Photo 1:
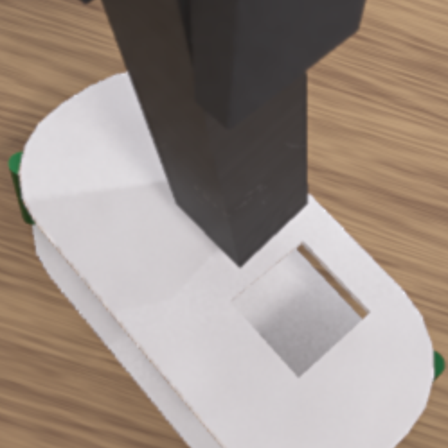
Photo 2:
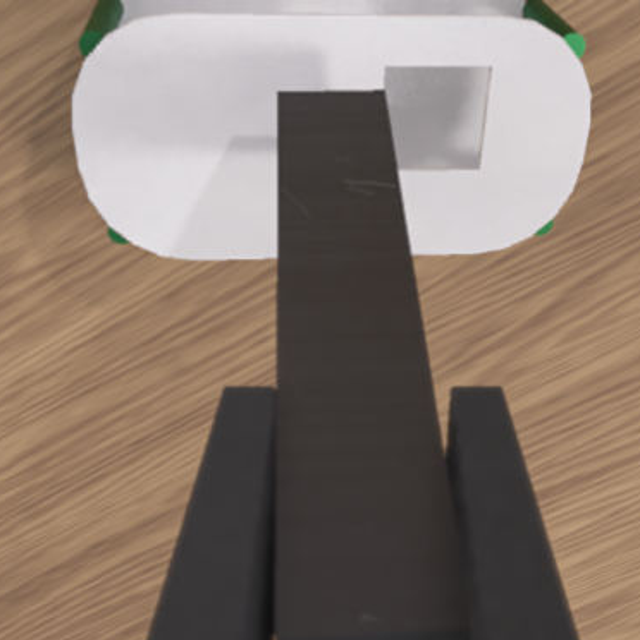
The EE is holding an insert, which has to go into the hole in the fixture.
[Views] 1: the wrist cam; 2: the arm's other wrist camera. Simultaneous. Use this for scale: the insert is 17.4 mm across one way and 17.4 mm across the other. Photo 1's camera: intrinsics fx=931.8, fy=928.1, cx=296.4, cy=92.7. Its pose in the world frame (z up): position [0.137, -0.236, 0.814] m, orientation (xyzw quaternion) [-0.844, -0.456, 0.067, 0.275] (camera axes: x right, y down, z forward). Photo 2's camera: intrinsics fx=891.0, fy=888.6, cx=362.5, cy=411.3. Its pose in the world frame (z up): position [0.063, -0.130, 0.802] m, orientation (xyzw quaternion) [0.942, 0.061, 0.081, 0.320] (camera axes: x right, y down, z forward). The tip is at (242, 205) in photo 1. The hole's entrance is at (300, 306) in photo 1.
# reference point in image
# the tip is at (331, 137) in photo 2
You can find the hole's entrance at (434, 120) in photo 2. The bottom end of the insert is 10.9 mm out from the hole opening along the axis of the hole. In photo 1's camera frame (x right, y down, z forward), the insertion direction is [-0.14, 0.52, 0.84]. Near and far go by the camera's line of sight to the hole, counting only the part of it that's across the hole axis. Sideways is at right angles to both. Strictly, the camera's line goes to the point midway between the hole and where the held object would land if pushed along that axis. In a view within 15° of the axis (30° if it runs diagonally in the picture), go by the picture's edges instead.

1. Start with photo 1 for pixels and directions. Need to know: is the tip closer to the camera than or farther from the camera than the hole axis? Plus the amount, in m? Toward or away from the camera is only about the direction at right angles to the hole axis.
farther, 0.0113 m

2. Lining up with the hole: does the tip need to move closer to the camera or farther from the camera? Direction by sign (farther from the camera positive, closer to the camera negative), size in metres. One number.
-0.0113

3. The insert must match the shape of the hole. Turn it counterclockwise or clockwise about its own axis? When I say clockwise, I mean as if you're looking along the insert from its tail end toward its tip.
clockwise

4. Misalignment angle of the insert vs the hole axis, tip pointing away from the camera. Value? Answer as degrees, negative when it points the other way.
+6.9

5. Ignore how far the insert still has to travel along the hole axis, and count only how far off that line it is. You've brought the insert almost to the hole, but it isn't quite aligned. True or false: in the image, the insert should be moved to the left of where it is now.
False

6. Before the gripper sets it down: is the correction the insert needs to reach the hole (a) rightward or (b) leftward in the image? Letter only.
a
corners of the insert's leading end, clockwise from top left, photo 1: (181, 205), (244, 149), (303, 205), (240, 265)
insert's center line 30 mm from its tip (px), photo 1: (229, 139)
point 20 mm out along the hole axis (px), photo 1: (317, 267)
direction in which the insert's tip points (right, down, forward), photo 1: [0.01, 0.46, 0.89]
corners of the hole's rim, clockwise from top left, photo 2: (384, 65), (492, 66), (479, 169), (379, 171)
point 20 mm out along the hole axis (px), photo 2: (455, 163)
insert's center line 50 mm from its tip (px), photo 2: (347, 338)
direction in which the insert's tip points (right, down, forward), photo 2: [-0.06, -0.74, 0.67]
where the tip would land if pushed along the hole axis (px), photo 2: (326, 114)
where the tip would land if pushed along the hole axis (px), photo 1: (237, 229)

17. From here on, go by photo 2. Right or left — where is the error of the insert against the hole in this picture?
Left

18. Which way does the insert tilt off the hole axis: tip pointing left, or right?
right
